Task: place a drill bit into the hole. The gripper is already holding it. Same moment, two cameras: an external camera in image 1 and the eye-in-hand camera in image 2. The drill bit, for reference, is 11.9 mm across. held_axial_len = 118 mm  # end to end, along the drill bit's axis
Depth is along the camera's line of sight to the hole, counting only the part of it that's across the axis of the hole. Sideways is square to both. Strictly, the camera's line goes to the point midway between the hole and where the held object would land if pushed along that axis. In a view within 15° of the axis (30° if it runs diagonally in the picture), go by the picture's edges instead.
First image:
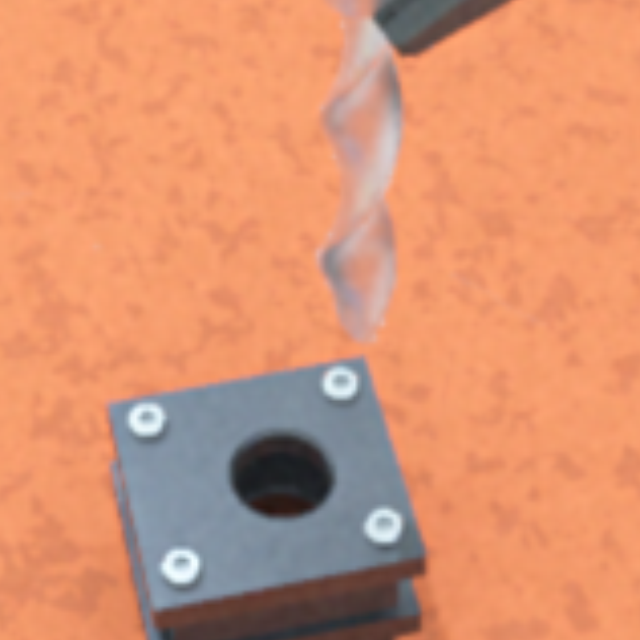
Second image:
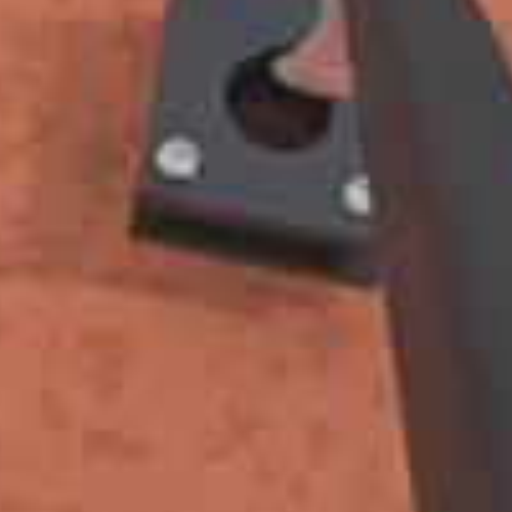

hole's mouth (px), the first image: (282, 473)
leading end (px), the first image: (355, 313)
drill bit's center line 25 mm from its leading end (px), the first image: (358, 199)
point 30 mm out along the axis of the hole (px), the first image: (285, 355)
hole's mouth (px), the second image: (281, 97)
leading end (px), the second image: (319, 74)
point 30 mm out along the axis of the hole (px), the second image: (309, 10)
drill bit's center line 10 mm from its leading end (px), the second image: (334, 41)
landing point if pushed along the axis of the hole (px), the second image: (284, 170)
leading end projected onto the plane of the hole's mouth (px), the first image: (347, 450)
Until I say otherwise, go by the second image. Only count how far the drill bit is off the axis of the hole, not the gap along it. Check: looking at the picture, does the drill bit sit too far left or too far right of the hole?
Too far right
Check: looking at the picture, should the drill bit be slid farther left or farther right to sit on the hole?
Farther left
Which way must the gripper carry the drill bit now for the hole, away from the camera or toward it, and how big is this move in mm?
Away from the camera, 10.4 mm.
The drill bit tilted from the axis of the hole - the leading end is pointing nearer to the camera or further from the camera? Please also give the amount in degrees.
1° nearer
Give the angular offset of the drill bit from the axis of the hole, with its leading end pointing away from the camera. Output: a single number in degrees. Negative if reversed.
-1
